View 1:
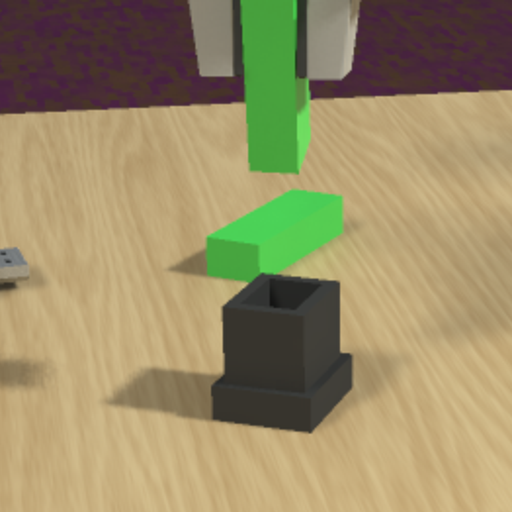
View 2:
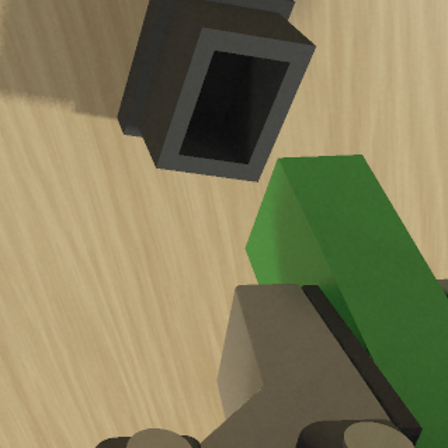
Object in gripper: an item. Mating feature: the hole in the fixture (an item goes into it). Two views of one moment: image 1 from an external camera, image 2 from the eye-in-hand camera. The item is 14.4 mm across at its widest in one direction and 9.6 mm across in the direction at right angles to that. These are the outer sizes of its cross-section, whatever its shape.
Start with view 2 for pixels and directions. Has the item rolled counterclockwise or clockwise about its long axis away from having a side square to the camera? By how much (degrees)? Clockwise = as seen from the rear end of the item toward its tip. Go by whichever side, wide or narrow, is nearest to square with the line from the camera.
34° clockwise
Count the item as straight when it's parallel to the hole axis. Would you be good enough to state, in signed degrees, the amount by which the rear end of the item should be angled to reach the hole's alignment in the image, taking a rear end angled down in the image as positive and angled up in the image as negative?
-12°
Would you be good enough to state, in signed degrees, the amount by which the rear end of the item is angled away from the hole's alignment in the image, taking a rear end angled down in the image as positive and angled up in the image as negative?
+12°
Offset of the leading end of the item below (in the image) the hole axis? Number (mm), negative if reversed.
0.0
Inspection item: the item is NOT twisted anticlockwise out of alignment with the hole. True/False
False
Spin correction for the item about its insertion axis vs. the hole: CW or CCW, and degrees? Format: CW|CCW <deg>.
CW 10
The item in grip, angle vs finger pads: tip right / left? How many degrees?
1° left
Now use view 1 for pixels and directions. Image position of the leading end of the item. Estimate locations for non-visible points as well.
[280, 155]
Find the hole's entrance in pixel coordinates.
[281, 293]
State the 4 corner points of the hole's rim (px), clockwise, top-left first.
[240, 303], [269, 278], [322, 284], [295, 309]
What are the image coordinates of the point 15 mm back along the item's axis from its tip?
[277, 82]
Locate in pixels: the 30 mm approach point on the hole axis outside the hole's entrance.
[279, 145]
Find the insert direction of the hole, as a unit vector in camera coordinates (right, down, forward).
[0.00, 0.89, 0.46]
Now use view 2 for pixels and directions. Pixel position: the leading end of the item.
[299, 204]
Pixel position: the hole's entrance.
[232, 110]
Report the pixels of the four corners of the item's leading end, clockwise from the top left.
[277, 157], [362, 154], [319, 245], [244, 248]
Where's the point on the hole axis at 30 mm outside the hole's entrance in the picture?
[304, 212]
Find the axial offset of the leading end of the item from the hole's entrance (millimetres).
28.0
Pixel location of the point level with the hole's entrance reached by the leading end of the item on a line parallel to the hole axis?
[232, 110]
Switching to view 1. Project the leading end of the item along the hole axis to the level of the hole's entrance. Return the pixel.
[282, 293]
